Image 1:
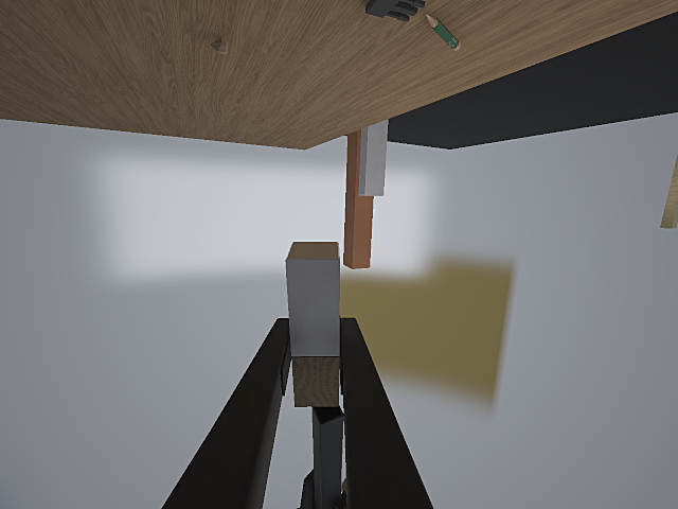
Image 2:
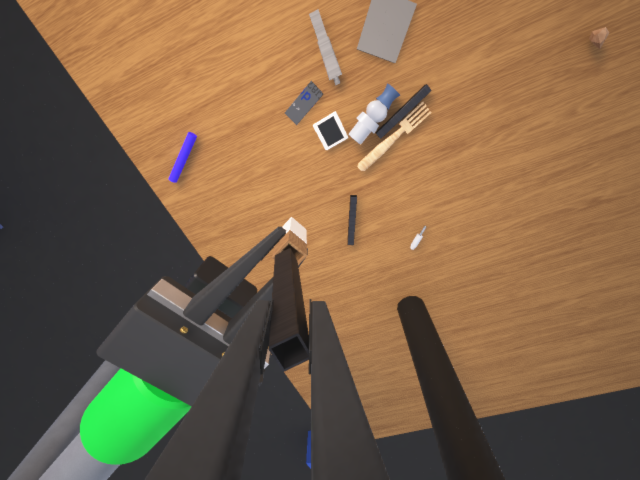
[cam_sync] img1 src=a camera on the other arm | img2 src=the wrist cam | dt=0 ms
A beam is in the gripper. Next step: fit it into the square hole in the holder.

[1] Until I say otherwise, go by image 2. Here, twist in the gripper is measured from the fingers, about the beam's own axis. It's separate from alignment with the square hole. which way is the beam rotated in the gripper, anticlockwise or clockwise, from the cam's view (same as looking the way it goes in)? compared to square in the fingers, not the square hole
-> anticlockwise

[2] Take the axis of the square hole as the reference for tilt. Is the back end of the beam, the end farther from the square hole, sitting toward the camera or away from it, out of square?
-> Toward the camera

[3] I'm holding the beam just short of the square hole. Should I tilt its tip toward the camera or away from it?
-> Toward the camera.

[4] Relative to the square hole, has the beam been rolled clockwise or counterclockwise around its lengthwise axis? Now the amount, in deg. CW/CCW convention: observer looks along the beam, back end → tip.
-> Clockwise, 23°

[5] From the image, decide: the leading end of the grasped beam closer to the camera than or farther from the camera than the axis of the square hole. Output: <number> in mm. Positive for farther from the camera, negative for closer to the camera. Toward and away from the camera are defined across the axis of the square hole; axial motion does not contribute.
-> -3

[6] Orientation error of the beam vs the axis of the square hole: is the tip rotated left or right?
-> Left

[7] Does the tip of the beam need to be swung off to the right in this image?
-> Yes.

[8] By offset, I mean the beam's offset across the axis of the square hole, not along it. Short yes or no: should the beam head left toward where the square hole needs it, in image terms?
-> No

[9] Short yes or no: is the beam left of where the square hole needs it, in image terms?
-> Yes
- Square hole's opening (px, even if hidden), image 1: [317, 389]
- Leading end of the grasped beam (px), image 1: [327, 409]
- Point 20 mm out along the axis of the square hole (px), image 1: [318, 428]
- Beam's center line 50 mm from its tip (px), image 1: [327, 482]
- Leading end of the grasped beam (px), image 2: [286, 259]
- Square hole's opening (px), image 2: [289, 256]
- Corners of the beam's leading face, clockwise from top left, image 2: [274, 255], [290, 247], [298, 262], [282, 270]
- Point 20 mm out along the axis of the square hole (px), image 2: [288, 270]
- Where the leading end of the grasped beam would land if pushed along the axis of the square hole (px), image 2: [287, 251]
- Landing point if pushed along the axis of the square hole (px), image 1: [327, 385]

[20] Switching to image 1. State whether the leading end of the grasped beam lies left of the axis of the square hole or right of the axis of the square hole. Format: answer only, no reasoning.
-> Right
